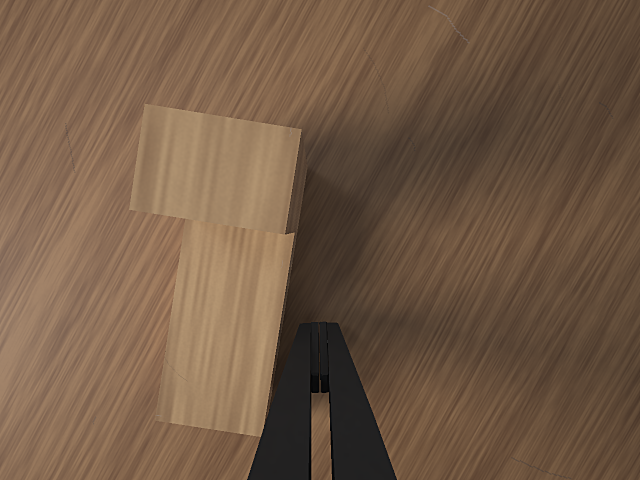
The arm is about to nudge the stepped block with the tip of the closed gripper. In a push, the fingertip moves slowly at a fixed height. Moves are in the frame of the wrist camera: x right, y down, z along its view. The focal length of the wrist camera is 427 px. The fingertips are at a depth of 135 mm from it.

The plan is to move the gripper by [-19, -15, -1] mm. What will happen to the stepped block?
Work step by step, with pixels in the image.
The push goes from [319, 330] to [259, 282].
In the image, it goes mostly left.
The center of mass is at [234, 252]. Projected to the push's height, it's at [242, 250].
The push's line passes below the center of mass.
Pushing left, below the center of mass, turns it clockwise.
Answer: It slides, and turns clockwise by about 20° (seen from above).

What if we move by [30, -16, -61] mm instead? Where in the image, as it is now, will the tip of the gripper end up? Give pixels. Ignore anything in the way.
[489, 310]

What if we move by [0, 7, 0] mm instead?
[319, 353]

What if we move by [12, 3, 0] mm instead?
[358, 340]
